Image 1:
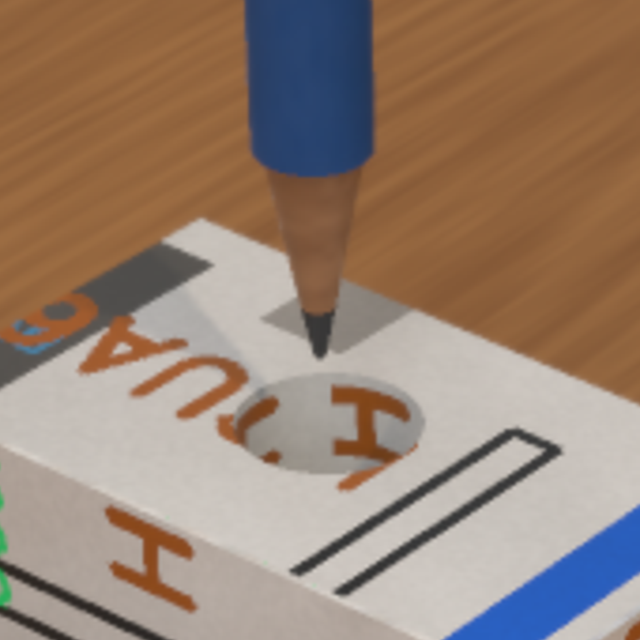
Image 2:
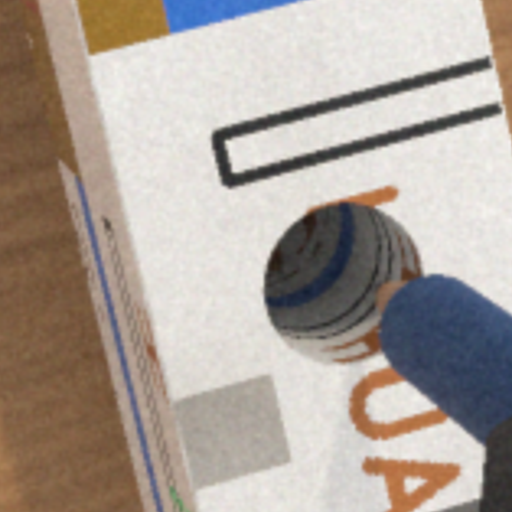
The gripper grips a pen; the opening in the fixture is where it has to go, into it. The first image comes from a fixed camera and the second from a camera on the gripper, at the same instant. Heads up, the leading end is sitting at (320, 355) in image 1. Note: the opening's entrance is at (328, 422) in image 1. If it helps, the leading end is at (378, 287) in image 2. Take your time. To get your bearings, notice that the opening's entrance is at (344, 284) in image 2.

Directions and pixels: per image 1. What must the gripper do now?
It's lined up and straight, so slide it straight in.

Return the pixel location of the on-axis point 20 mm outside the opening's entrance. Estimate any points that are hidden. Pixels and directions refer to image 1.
(320, 180)

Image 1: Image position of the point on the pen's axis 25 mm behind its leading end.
(309, 41)

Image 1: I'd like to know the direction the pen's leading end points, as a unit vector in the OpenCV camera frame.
[-0.06, 0.79, 0.61]

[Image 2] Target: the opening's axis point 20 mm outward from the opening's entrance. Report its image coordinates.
(406, 333)

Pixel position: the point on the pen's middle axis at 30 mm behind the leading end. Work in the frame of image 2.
(482, 367)

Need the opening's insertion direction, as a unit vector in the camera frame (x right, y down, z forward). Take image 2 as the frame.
[-0.25, -0.11, 0.96]

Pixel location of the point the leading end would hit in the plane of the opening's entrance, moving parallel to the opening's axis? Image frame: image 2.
(358, 272)

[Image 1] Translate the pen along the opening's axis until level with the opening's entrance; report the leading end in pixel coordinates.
(322, 433)

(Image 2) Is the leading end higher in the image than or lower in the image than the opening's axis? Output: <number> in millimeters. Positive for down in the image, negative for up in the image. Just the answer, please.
-1.0
